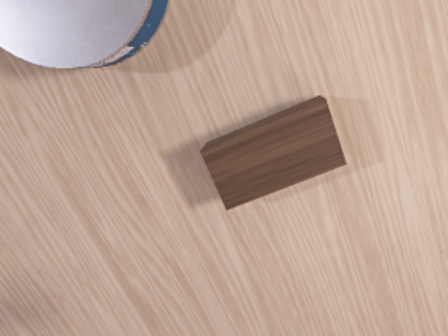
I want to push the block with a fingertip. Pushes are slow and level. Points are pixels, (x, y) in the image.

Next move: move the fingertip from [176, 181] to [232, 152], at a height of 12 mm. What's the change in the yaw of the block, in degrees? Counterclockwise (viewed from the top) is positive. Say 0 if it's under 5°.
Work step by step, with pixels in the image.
In the image, it goes mostly right.
The center of mass is at [273, 152].
The push's line passes above the center of mass.
Pushing right, above the center of mass, turns it clockwise.
Answer: -14
